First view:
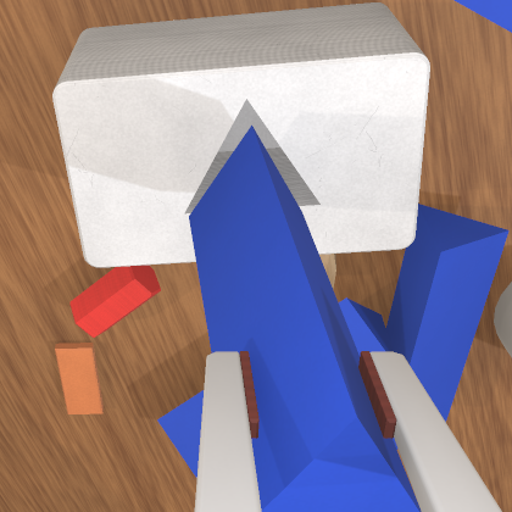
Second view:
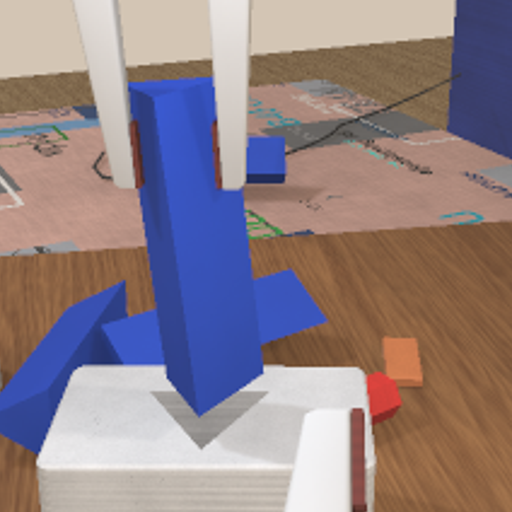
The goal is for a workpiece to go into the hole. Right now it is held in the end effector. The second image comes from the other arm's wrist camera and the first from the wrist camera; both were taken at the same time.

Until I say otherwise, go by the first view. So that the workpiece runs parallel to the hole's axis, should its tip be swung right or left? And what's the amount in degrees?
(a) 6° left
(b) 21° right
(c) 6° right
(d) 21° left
c
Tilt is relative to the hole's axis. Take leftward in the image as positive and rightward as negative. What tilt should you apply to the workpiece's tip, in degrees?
-6°
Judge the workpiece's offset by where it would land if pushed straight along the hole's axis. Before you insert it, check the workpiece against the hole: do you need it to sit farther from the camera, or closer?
Farther
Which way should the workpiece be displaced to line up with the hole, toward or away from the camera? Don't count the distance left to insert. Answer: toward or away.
away
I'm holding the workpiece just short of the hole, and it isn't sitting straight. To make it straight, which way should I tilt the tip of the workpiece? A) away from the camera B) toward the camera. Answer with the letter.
A
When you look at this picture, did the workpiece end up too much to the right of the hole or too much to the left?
left
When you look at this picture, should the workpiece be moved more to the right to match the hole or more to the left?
right
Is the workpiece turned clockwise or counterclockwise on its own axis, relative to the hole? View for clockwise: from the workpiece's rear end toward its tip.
clockwise
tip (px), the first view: [247, 185]
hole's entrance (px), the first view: [250, 174]
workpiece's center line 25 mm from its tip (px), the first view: [264, 241]
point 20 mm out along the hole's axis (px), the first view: [254, 211]
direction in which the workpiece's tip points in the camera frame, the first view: [-0.07, -0.57, 0.82]
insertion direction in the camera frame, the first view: [0.04, -0.53, 0.85]
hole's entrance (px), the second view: [207, 409]
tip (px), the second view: [210, 388]
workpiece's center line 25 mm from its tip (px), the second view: [199, 313]
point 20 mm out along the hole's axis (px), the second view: [205, 352]
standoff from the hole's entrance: 7.8 mm
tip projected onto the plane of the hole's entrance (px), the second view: [210, 411]
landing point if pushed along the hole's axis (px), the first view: [246, 172]
